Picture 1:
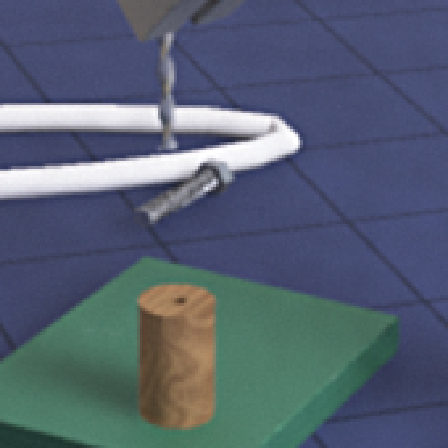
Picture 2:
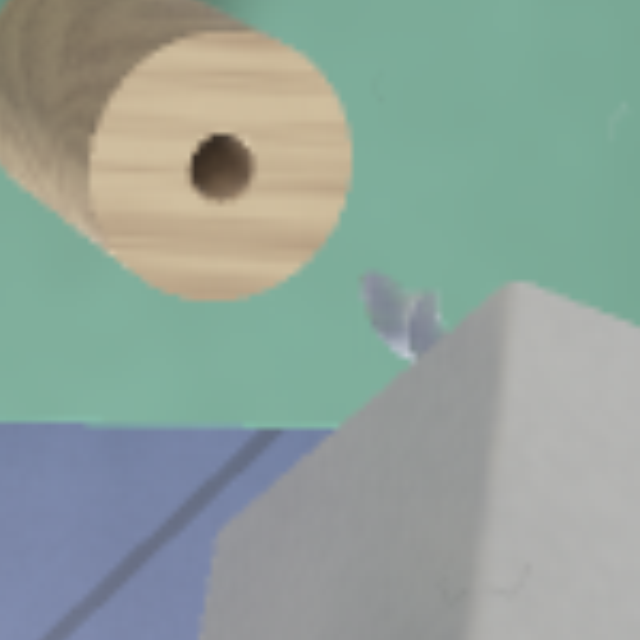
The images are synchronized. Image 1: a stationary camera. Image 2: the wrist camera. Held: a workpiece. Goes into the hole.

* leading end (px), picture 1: [168, 147]
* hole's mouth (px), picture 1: [177, 300]
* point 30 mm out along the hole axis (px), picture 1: [177, 150]
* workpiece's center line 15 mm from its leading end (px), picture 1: [165, 71]
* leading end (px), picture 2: [389, 296]
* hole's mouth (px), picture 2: [222, 167]
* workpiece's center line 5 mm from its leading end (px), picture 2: [419, 325]
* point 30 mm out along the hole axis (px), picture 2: [434, 302]
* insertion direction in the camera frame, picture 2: [-0.40, -0.29, 0.87]
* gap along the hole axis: 31.3 mm
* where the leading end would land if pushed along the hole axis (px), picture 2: [173, 155]
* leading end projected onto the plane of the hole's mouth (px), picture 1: [167, 305]

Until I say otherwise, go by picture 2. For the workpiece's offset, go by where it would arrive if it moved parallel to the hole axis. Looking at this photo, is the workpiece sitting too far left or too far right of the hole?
It's sitting too far left.

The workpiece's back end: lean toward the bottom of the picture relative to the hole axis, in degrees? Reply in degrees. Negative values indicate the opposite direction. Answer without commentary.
0.1

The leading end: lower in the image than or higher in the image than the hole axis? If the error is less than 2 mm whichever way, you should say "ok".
ok

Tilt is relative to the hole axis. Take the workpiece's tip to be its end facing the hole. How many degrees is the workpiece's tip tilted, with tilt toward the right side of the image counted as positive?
6.2°

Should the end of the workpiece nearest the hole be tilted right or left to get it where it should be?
left

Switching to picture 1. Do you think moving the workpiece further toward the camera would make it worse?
Yes

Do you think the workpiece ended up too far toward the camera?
Yes
